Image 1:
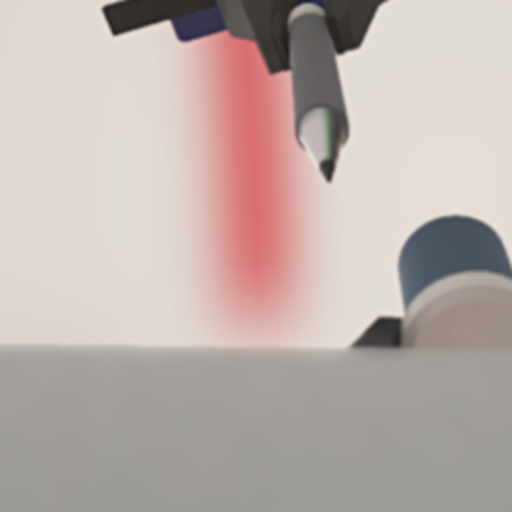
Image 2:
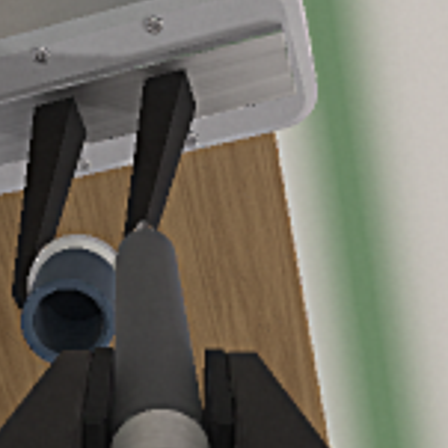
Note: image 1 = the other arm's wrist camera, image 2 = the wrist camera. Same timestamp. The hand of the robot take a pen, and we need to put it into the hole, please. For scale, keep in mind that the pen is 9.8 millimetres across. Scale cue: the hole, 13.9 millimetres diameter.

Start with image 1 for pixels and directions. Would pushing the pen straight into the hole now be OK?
No. Swing the pen's back end 2 degrees right, pivoting on its leading end. Move the pen 0.0175 m right and 0.0182 m away from the camera. Then slide it straight in.
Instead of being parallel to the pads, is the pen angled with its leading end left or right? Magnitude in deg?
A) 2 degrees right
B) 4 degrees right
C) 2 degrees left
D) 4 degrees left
A
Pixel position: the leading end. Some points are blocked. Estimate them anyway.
(329, 180)
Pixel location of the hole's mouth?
(452, 263)
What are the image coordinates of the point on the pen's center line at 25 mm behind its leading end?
(322, 126)
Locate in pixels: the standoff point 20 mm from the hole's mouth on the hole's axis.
(439, 212)
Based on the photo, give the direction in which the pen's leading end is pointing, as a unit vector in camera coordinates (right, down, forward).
[0.16, 0.39, -0.91]
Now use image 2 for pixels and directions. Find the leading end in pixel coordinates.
(143, 221)
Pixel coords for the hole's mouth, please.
(67, 323)
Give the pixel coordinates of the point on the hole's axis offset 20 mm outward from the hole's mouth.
(57, 364)
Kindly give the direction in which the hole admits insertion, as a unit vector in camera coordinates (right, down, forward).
[0.00, -0.29, 0.96]
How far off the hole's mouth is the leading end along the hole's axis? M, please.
0.0002 m
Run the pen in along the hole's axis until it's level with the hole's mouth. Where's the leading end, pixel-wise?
(143, 221)
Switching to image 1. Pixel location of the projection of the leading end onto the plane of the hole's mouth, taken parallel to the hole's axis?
(329, 180)
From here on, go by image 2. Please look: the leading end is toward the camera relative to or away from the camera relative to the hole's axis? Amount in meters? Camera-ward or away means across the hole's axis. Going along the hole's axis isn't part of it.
0.0229 m toward
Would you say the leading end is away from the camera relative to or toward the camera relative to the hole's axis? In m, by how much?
0.0229 m toward
